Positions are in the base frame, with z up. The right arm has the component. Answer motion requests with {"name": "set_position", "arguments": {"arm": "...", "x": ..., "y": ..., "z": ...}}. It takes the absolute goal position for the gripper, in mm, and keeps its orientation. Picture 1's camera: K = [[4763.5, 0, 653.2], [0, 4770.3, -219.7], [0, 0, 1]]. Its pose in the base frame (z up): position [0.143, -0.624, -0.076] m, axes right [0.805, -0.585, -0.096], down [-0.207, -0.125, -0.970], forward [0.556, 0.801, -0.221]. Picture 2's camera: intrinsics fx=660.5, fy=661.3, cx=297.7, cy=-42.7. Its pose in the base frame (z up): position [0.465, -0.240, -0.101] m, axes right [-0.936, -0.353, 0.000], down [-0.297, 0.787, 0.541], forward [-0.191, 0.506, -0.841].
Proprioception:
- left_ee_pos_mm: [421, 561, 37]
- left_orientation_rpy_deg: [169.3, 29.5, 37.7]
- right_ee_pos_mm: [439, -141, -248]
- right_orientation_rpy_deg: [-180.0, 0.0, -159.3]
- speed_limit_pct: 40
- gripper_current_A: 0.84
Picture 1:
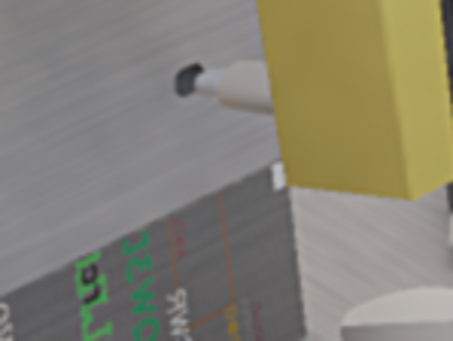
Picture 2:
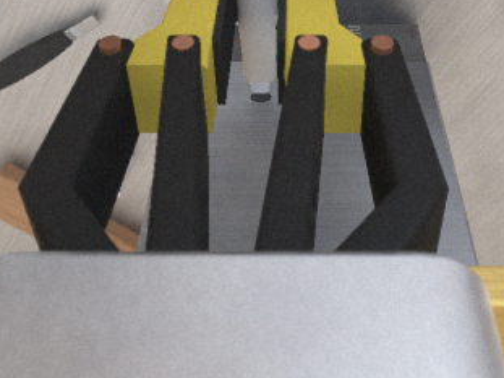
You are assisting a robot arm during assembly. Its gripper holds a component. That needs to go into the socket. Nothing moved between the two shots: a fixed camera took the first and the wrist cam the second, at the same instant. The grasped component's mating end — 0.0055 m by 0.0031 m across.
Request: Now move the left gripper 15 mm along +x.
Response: {"name": "set_position", "arguments": {"arm": "left", "x": 436, "y": 561, "z": 37}}
